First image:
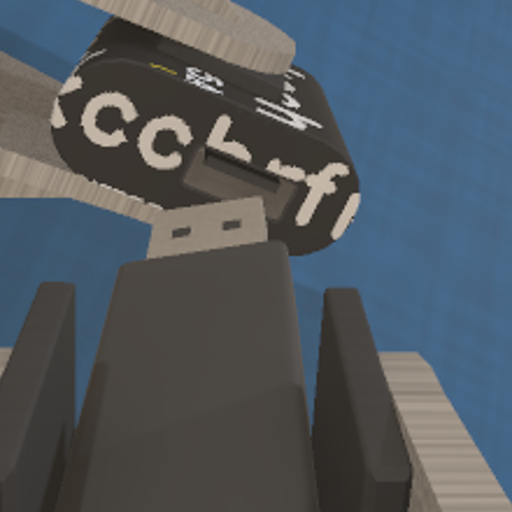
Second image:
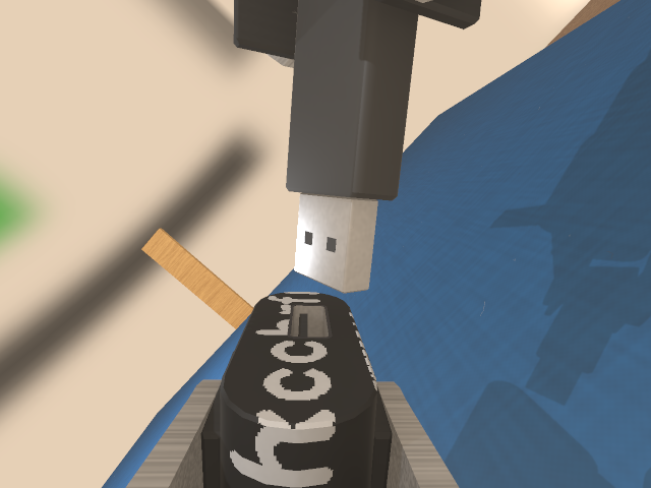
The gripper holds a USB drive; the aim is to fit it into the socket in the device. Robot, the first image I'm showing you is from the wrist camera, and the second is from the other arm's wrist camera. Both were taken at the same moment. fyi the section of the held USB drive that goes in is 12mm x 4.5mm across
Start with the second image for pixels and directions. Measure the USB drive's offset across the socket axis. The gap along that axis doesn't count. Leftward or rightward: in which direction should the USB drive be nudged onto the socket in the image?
Leftward
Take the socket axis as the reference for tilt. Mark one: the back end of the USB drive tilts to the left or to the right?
right
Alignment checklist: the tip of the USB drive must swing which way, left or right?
right
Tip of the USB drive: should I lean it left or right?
Right.
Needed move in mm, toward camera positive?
-2.3 mm
